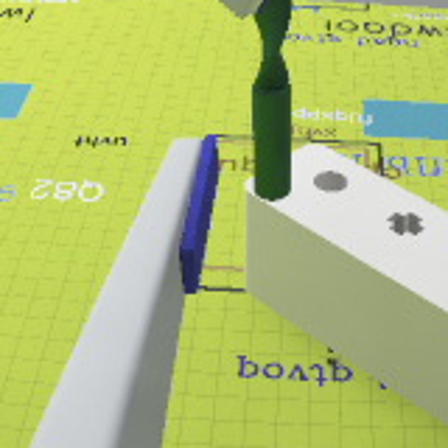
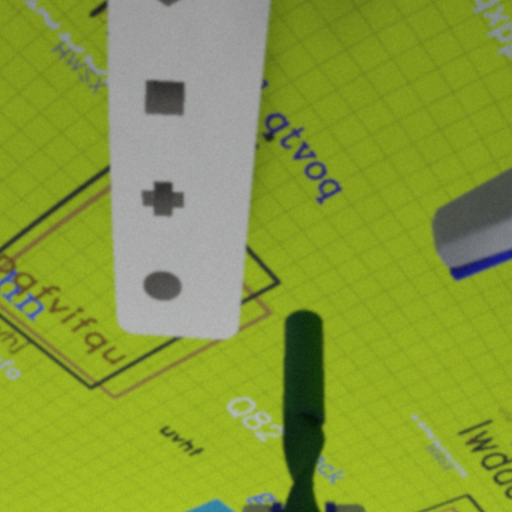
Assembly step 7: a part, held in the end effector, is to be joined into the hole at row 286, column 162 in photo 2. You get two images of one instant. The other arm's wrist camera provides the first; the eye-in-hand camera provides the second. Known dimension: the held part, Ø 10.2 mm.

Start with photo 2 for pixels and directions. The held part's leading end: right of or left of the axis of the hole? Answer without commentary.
Right
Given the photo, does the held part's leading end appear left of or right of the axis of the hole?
Right
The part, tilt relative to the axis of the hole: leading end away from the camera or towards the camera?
Towards
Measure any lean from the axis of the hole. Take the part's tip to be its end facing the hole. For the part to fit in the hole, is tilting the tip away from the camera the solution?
Yes
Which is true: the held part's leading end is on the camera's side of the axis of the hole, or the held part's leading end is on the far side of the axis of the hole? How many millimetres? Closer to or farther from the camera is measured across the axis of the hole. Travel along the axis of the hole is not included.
Camera's side, 11.8 mm
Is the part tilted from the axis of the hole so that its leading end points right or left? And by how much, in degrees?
0 degrees
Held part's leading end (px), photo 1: (272, 192)
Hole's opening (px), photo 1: (330, 181)
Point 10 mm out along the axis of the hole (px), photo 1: (332, 156)
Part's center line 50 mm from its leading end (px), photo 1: (271, 29)
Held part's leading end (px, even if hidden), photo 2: (303, 320)
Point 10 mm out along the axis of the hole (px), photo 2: (158, 308)
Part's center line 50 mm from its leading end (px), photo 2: (303, 476)
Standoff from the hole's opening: 22.9 mm
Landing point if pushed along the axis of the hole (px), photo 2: (303, 267)
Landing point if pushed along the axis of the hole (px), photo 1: (270, 254)
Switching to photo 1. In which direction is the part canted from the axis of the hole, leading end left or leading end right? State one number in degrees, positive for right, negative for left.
2
